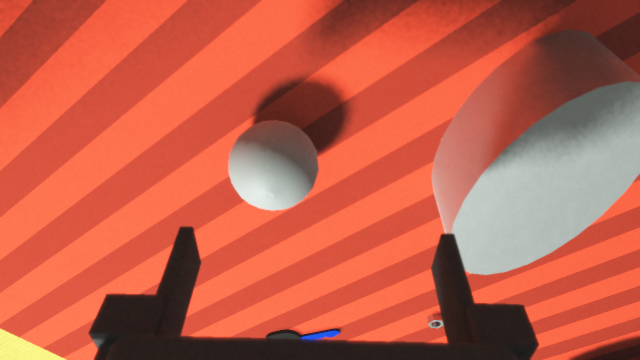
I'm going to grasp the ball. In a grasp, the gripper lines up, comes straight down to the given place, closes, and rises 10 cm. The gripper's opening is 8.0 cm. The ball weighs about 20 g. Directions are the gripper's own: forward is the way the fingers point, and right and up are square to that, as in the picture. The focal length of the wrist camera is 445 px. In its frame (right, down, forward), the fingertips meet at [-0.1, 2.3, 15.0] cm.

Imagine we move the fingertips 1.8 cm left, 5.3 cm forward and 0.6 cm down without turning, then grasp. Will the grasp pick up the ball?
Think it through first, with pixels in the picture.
Open fingertips: [186, 161] and [369, 166]
Their height above the table: 2.4 cm
Way in: clear.
The fingers overlap it by 1.7 cm from their tips.
Width at the pads: 3.8 cm
Once gripped, the pads press on it about 10° from head-on.
Weight: about 20 g
Center of mass: [273, 165], 0.4 cm horizontally from the middle of where it's gripped
The pads can hold that.
Answer: Yes
